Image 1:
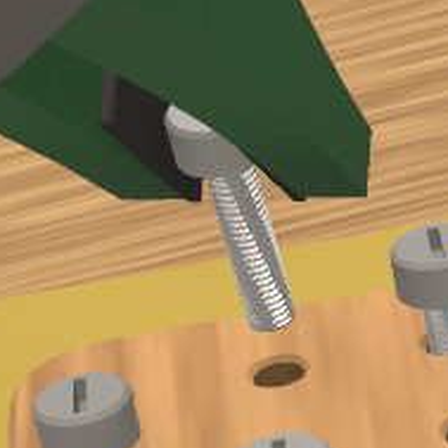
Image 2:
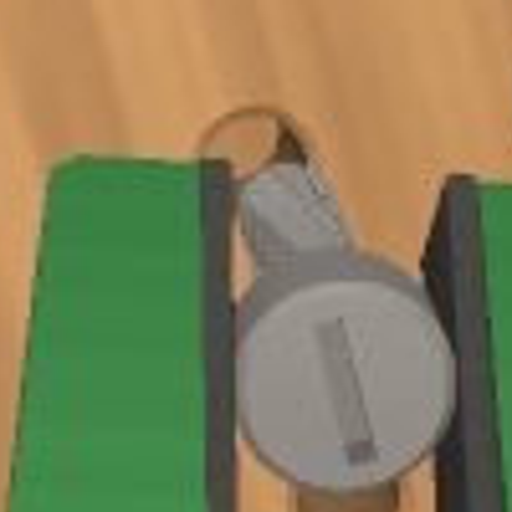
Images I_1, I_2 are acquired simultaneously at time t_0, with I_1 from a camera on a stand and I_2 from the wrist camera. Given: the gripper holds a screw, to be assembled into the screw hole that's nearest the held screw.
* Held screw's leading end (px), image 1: [271, 318]
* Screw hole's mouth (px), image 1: [278, 370]
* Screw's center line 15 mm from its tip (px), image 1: [237, 195]
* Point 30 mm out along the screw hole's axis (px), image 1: [222, 101]
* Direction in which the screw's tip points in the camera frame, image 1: [0.16, 0.73, 0.67]
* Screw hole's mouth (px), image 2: [256, 170]
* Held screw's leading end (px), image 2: [286, 209]
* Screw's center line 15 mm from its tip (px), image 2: [319, 310]
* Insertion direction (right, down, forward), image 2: [-0.11, -0.09, 0.99]
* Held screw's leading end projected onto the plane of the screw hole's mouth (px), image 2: [271, 187]
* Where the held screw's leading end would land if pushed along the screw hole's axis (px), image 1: [283, 374]
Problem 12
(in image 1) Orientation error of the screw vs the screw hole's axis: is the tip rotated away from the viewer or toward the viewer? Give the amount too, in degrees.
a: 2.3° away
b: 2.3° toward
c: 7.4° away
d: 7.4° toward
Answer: c
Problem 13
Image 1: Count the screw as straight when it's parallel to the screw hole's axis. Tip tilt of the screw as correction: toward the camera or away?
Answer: As correction, the tip should be tilted 7.4° toward the camera.
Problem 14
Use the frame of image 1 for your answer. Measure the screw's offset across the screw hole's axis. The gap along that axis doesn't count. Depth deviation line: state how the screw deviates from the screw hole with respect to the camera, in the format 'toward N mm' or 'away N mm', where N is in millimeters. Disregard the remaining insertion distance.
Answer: toward 1.1 mm
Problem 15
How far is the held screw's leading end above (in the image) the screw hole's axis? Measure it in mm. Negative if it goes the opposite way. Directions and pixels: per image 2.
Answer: -0.9
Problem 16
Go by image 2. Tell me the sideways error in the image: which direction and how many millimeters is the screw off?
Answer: Right, 0.8 mm
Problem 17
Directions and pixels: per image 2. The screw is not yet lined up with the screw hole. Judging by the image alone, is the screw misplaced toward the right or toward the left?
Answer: Toward the right
